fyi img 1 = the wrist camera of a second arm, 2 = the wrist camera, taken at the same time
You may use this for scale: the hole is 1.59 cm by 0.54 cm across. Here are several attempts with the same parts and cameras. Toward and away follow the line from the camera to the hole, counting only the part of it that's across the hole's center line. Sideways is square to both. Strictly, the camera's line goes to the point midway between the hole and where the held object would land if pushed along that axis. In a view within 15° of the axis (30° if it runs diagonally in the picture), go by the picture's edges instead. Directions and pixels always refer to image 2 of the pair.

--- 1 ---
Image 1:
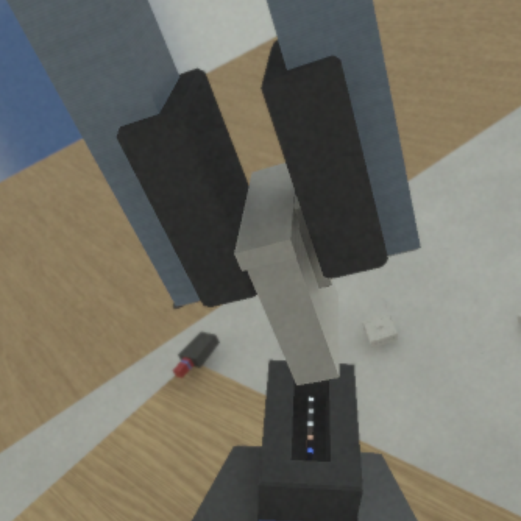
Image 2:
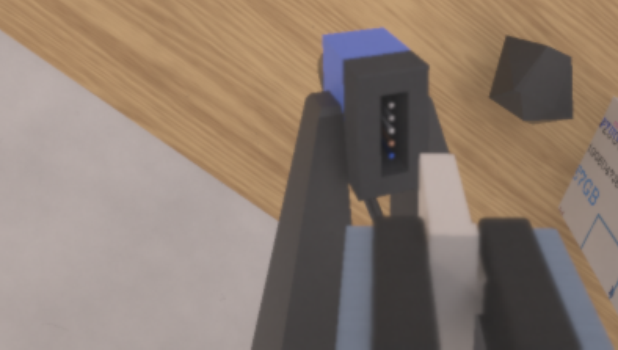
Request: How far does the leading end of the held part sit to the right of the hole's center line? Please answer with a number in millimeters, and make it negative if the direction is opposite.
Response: -1
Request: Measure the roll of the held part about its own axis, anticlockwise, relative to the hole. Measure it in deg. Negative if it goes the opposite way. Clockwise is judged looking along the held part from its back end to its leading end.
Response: -1.0
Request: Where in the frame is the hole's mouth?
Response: x=394, y=134

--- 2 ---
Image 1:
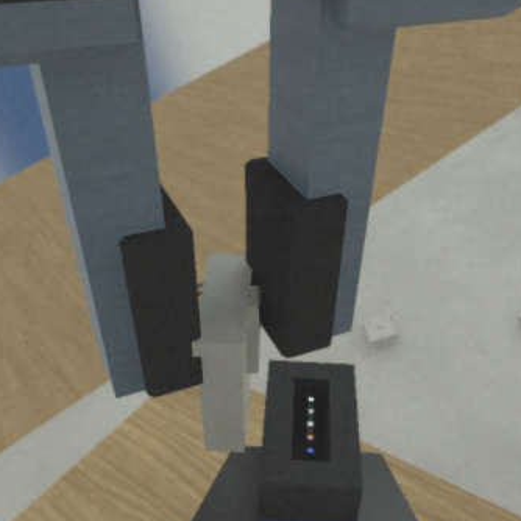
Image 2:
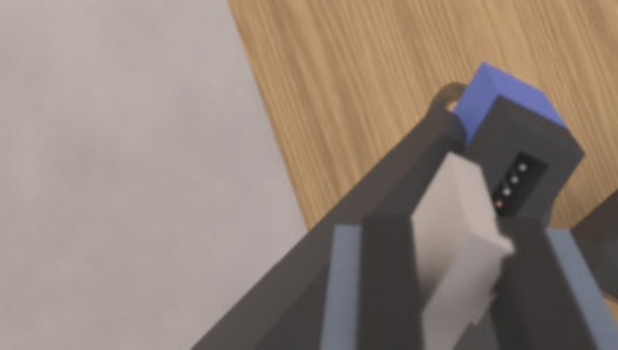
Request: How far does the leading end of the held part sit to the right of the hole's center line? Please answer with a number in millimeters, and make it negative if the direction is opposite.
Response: -10
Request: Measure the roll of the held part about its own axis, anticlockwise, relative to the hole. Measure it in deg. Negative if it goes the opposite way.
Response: 1.2
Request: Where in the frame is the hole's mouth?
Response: x=508, y=197

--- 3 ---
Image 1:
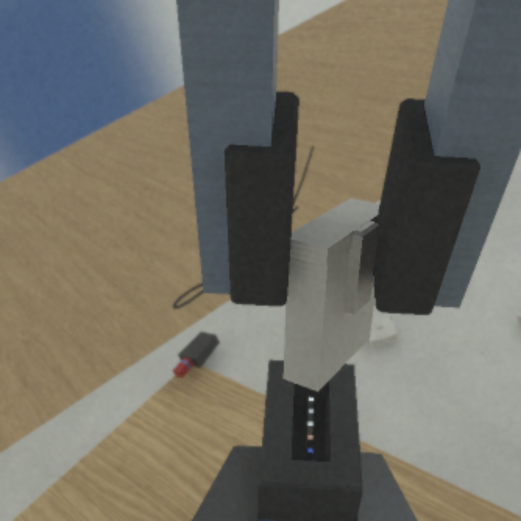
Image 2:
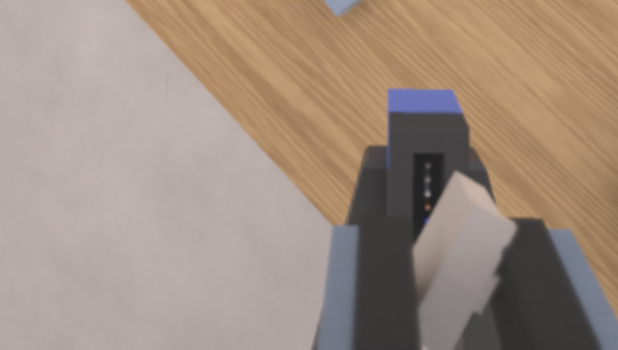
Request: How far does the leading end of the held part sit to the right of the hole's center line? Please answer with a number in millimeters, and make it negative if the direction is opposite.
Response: 2
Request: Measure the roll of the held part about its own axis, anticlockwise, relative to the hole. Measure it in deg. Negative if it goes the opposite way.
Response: -29.1
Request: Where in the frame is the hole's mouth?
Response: x=428, y=198

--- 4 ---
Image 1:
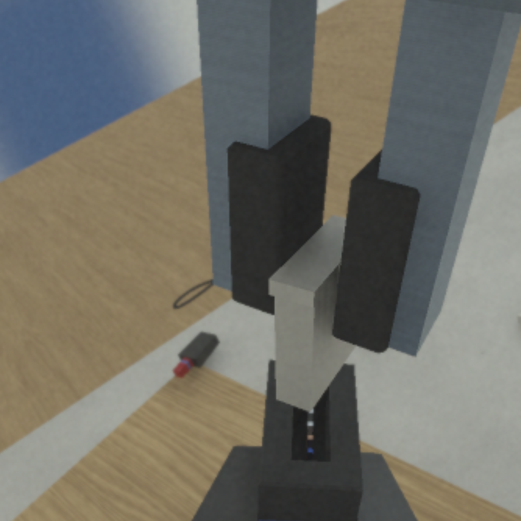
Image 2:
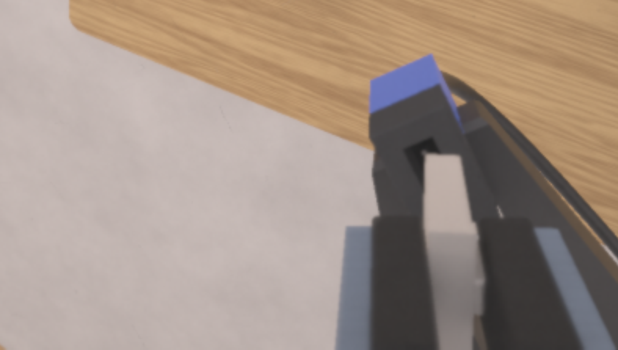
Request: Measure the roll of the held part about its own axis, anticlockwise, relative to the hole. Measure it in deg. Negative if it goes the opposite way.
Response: -25.7
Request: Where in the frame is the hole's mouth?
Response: x=437, y=182

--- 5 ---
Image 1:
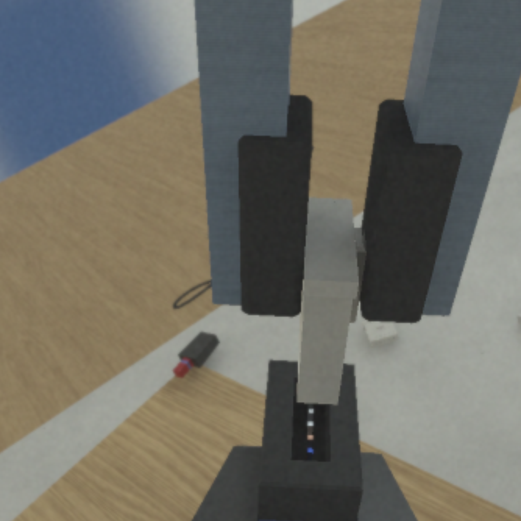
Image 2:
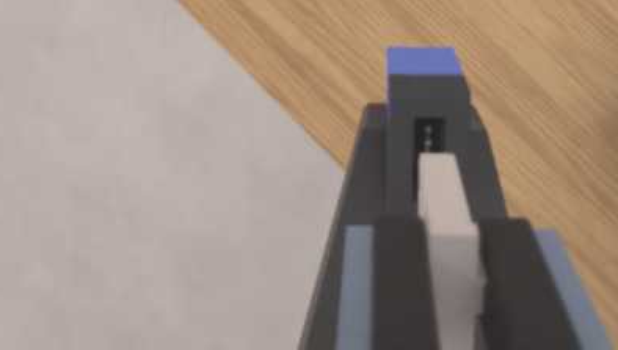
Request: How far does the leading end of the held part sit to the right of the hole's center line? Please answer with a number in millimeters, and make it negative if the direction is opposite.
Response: 0
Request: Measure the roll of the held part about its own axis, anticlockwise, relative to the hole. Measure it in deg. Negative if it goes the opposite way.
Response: 0.0
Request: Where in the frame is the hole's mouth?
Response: x=428, y=160
